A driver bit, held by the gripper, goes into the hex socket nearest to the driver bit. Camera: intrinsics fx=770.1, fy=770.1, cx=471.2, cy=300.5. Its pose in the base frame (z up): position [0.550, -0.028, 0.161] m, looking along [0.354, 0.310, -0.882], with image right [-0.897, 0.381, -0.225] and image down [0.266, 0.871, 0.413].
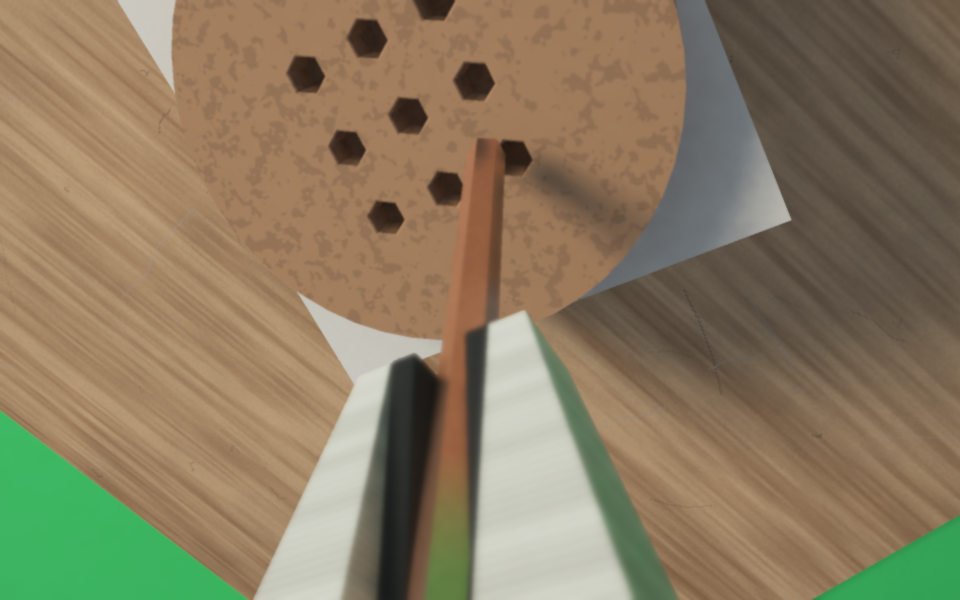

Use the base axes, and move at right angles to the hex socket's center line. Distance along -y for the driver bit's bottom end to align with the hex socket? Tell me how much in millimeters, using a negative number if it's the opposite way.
-2.6
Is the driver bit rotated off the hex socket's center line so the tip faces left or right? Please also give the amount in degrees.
10° left
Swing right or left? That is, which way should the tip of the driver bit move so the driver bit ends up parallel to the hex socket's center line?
right
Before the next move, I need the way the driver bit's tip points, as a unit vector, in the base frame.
[0.08, -0.24, -0.97]
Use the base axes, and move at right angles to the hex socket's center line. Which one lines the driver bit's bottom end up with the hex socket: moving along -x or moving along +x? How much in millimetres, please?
1.5 mm -x
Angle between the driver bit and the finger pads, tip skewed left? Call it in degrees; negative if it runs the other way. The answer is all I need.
0
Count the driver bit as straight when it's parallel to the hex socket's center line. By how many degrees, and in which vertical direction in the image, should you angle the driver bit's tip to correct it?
11° down
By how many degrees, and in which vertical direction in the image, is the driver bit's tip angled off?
11° up
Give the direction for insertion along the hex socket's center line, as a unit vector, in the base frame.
[0.00, 0.00, -1.00]
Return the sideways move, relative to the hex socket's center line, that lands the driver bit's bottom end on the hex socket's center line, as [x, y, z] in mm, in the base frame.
[-1.5, 2.6, 0.0]
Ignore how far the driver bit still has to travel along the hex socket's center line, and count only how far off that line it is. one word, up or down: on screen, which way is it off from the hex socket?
up
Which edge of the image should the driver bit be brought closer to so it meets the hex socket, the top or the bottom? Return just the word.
bottom
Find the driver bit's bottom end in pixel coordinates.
[486, 152]
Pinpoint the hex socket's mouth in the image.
[512, 159]
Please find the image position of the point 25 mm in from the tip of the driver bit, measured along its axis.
[476, 268]
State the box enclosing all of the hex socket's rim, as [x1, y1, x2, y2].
[493, 140, 531, 177]
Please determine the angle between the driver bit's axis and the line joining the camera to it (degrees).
25
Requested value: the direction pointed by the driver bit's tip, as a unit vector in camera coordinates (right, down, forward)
[0.05, -0.59, 0.81]
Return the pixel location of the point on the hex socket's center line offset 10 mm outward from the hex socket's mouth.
[496, 181]
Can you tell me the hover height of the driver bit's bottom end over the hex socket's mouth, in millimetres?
4.5
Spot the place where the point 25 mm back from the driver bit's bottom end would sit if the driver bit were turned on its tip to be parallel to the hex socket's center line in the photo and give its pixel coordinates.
[428, 220]
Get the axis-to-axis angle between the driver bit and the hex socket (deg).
15
